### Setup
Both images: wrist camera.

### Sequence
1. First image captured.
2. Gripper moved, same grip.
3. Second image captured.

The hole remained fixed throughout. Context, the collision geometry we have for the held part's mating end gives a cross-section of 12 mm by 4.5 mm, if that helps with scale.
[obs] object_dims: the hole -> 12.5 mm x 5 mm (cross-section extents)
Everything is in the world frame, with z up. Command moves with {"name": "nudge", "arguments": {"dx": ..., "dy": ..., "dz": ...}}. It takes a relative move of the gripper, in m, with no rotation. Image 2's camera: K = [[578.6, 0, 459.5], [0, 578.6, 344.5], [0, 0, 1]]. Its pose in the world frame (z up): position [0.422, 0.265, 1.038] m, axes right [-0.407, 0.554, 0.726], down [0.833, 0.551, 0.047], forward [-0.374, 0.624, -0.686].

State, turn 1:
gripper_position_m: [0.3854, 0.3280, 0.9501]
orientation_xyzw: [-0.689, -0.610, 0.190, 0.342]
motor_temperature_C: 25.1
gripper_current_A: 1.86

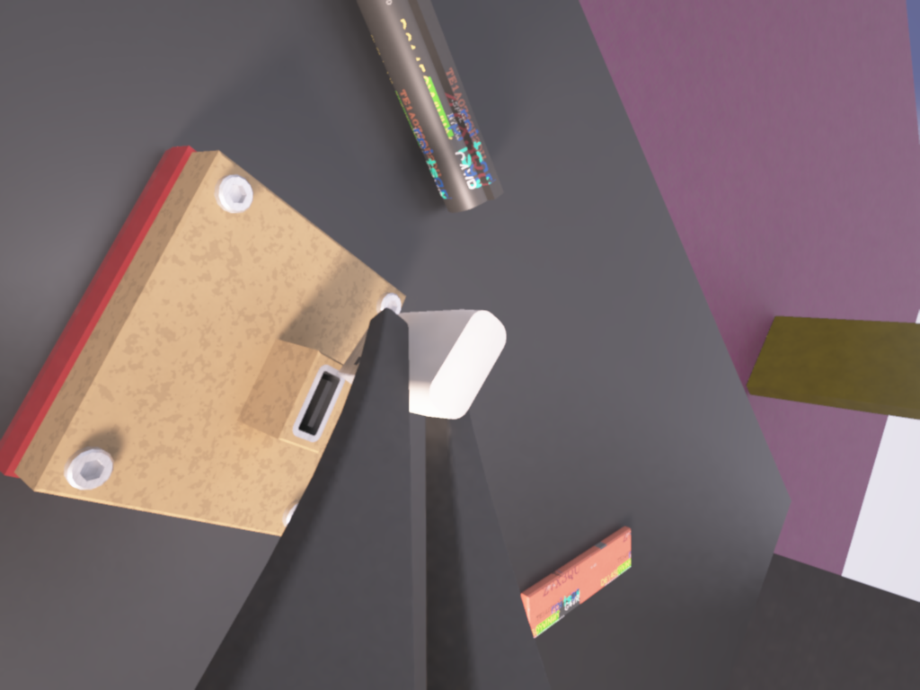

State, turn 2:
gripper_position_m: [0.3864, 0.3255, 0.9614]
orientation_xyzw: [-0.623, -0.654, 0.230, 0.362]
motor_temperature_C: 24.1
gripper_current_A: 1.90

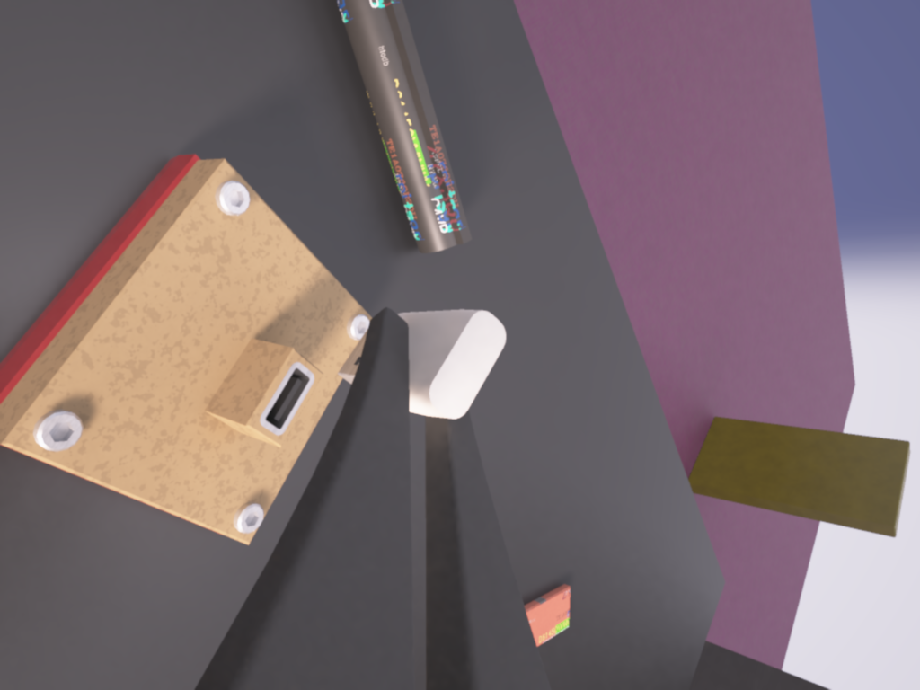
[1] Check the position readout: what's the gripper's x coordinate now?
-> 0.3864 m

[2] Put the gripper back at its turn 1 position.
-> {"name": "nudge", "arguments": {"dx": -0.0010, "dy": 0.0025, "dz": -0.0113}}
